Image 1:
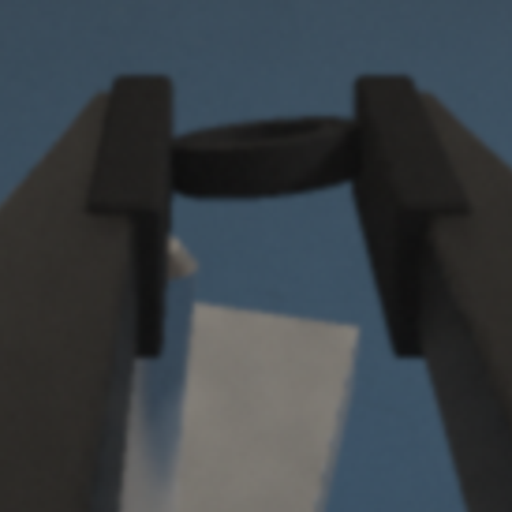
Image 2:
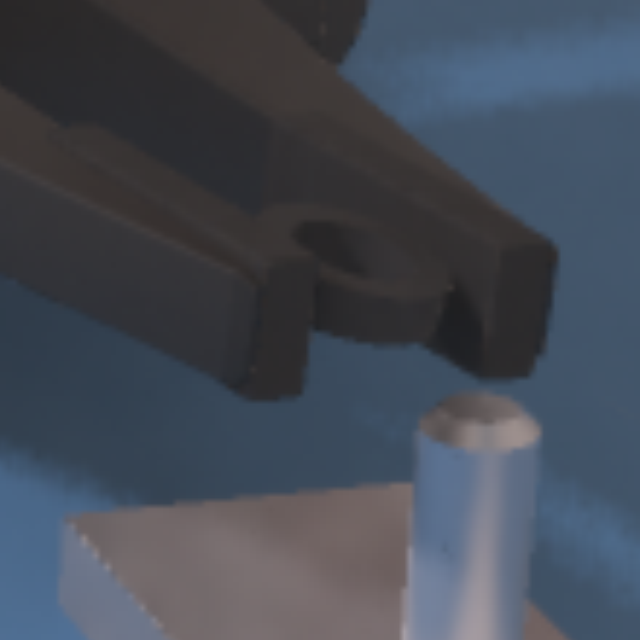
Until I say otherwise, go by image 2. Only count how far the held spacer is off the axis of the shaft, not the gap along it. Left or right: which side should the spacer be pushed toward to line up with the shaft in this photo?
right

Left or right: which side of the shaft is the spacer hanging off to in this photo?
left

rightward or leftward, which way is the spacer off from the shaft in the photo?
leftward

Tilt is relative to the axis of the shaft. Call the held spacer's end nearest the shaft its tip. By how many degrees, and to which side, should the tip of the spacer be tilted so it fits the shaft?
14° to the right

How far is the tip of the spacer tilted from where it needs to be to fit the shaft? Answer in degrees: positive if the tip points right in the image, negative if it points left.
-14°
